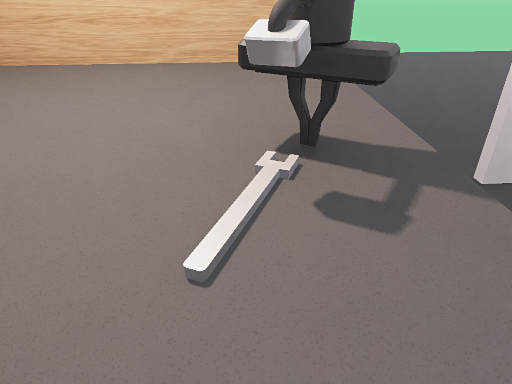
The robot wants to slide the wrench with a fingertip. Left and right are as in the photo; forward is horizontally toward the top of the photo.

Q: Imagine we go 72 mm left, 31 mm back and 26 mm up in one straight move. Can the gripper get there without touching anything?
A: Yes.
